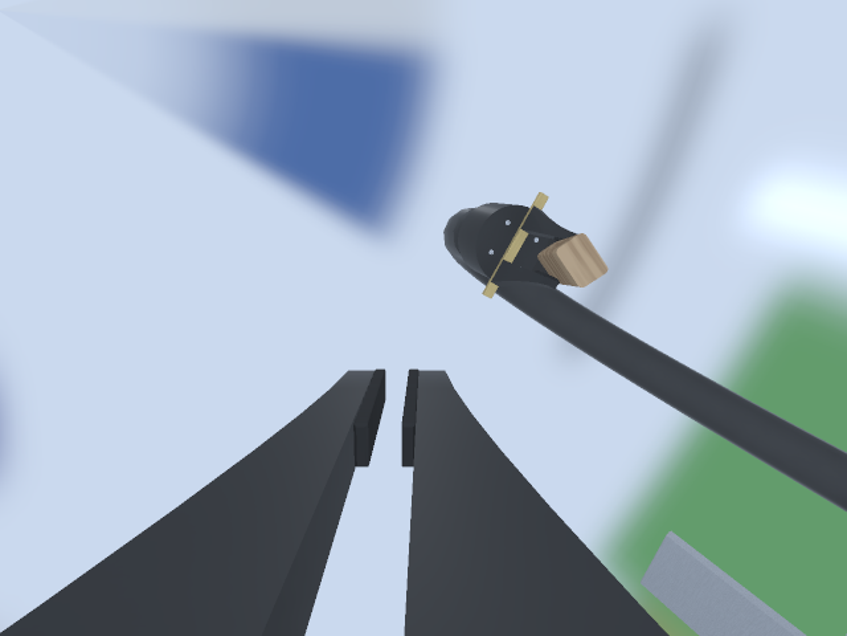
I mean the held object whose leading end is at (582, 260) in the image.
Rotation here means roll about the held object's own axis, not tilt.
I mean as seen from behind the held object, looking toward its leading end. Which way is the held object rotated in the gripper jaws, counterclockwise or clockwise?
Counterclockwise
